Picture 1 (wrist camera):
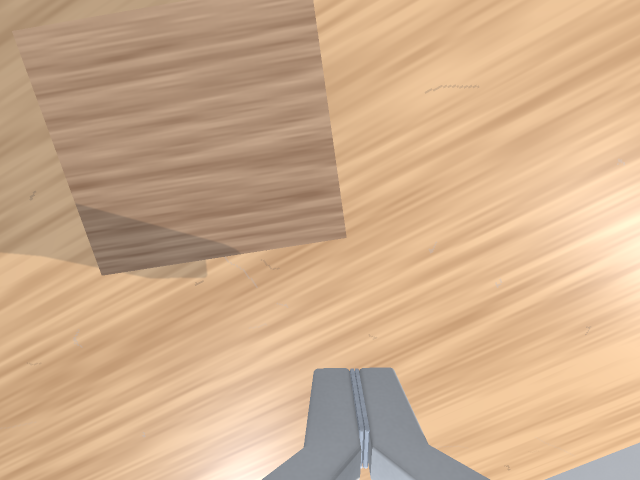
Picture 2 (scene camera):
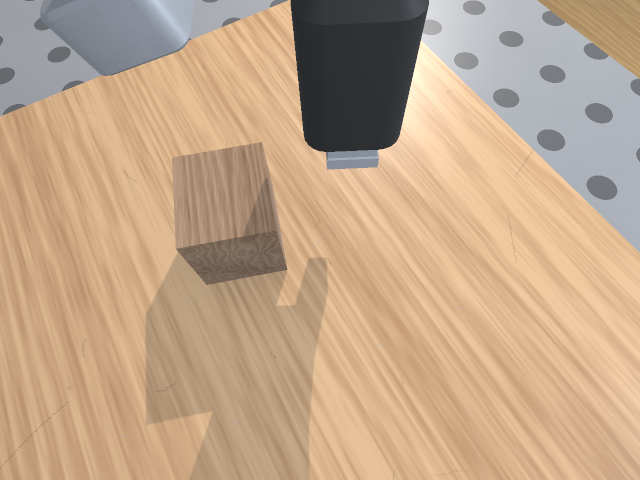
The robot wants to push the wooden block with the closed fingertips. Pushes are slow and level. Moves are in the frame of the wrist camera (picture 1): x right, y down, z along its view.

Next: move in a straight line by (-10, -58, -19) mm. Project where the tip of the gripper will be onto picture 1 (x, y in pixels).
(312, 129)

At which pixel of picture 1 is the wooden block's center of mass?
(224, 137)

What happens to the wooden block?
It slides, and turns counterclockwise by about 30° (seen from above).

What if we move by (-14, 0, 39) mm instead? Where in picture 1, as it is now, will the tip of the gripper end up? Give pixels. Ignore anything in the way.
(304, 341)

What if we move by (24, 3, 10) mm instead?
(437, 381)

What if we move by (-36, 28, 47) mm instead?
(246, 411)

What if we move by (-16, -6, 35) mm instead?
(296, 328)

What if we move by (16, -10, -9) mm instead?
(430, 355)
